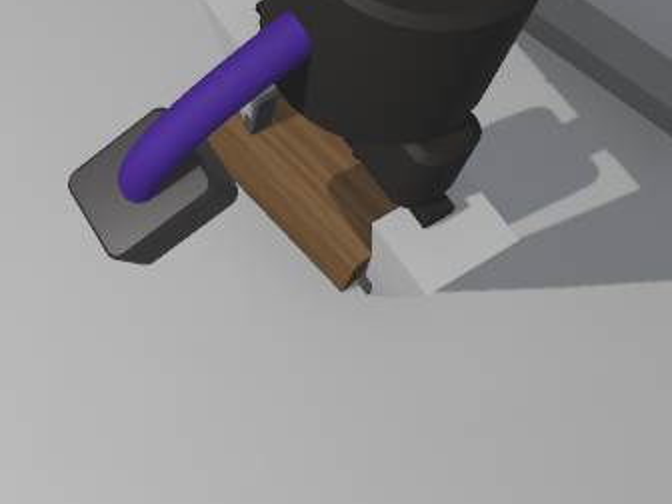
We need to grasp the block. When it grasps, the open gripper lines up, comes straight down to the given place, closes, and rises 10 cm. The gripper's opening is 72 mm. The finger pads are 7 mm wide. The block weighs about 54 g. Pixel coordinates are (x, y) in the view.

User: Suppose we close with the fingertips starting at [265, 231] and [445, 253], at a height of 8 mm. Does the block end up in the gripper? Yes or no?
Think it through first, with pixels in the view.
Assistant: Way in: clear.
The fingers overlap it by 21 mm from their tips.
They meet a corner or a slope.
That's too steep for friction to hold.
Answer: No
